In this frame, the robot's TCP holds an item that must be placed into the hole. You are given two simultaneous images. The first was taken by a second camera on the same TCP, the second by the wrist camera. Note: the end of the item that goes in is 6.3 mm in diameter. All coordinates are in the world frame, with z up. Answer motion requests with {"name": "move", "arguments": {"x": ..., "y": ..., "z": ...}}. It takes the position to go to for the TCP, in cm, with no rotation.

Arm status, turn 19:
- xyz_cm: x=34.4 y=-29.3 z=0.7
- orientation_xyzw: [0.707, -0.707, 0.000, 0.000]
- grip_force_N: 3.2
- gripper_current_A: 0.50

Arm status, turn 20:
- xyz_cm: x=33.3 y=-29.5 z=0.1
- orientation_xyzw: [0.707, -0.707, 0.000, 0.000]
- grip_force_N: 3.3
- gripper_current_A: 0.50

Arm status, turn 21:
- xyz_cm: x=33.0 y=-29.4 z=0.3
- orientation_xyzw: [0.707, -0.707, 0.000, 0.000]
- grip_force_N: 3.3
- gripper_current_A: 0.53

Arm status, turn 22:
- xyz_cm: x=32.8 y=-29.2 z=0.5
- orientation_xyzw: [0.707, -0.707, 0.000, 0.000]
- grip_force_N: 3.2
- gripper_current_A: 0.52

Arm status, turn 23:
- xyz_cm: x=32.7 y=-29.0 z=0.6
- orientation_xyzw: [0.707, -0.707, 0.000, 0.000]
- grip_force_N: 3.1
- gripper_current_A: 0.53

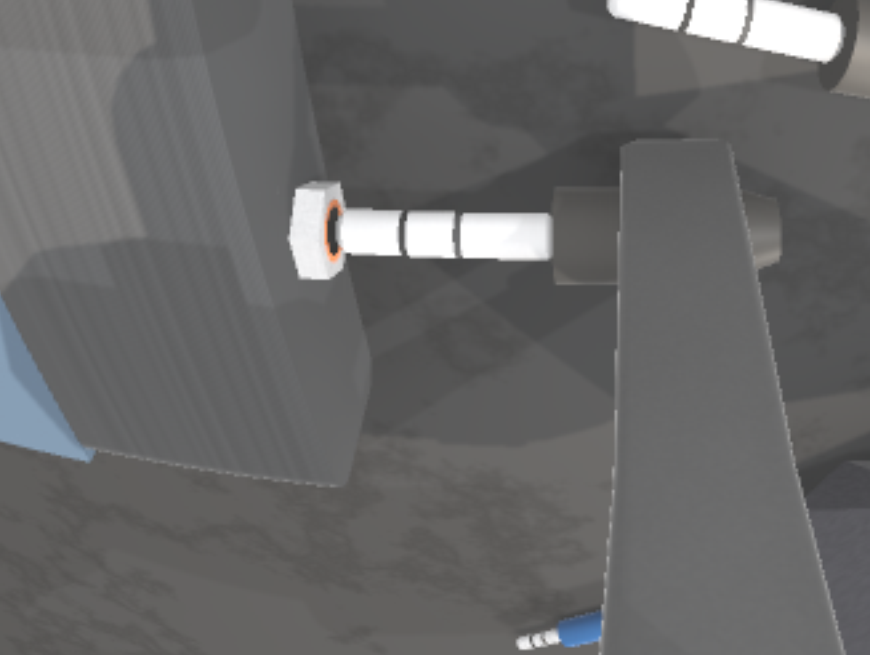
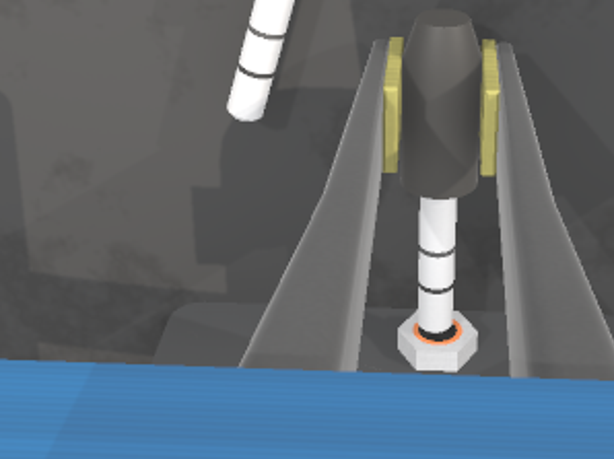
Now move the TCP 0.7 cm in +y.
{"name": "move", "arguments": {"x": 32.7, "y": -28.3, "z": 0.6}}
